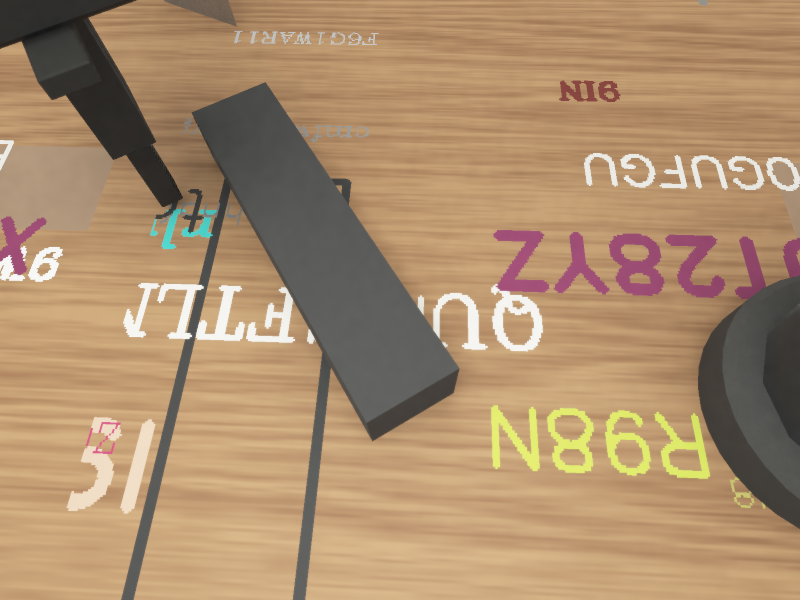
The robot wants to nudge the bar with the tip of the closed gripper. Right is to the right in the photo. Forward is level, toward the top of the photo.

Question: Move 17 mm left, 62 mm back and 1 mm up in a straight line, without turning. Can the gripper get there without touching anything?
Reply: Yes
